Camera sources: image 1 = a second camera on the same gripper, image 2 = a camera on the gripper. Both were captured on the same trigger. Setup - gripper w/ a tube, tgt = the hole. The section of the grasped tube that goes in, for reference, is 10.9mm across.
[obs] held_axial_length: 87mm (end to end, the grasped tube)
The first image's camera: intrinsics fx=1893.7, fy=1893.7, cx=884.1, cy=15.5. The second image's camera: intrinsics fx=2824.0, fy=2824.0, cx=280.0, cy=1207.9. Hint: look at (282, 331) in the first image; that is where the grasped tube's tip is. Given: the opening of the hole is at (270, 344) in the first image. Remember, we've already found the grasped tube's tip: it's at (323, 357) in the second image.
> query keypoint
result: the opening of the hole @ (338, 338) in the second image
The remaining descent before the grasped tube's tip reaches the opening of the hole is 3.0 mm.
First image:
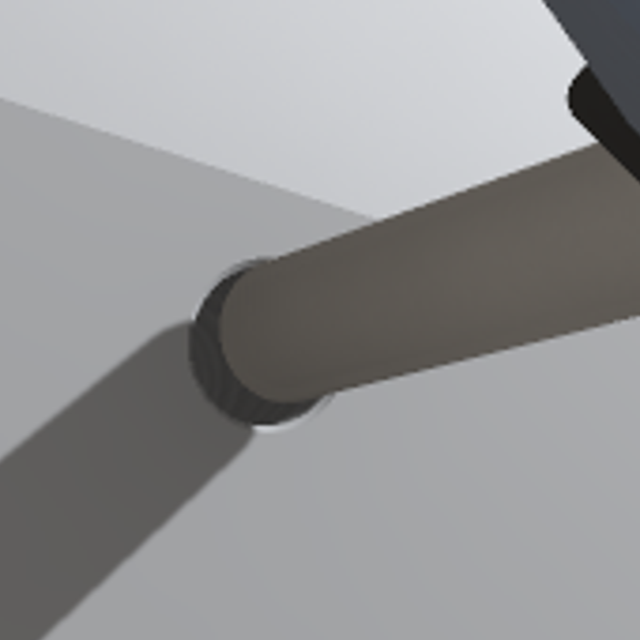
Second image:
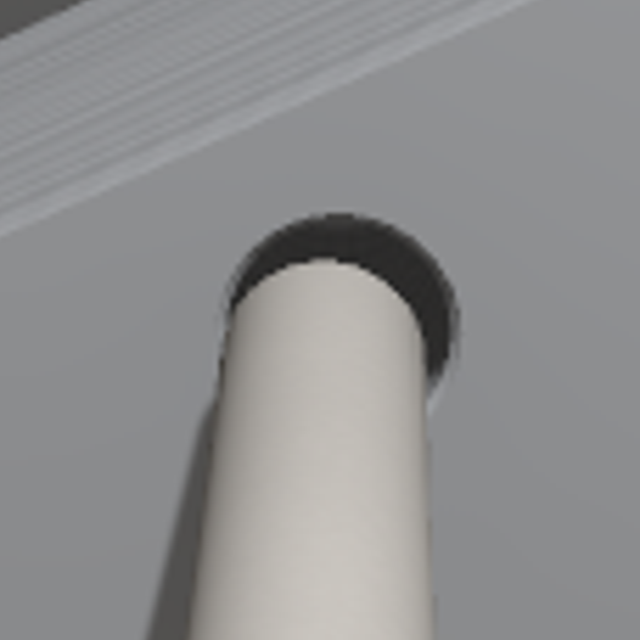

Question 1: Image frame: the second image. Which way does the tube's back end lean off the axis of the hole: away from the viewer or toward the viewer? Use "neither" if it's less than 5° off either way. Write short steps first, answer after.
If it were straight, the tube would be seen about 20° from end-on
It's seen about 20° from end-on
Its back end leans 20 - 20 = 0°
Final answer: neither
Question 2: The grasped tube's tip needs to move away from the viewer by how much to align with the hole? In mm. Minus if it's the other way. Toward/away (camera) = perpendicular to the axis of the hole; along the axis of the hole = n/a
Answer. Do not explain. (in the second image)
0.0
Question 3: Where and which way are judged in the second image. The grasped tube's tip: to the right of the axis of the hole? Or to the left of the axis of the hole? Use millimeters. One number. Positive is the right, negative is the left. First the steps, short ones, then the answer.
Leading end at (323, 357), hole at (338, 338)
Gap along the axis ≈ 3.0 mm
Pushed straight in, it lands at (323, 338)
Its miss has a component of 15.0 px to the left
Scale that way ≈ 18.33 px/mm
Offset = 15.0 / 18.33 = 0.8 mm
Final answer: -0.8
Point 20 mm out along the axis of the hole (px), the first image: (409, 304)
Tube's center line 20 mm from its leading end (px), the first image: (422, 288)
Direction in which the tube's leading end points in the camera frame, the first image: [-0.70, 0.26, 0.67]
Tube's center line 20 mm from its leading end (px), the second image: (316, 503)
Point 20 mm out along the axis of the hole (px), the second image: (337, 479)
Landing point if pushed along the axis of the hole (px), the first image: (263, 337)
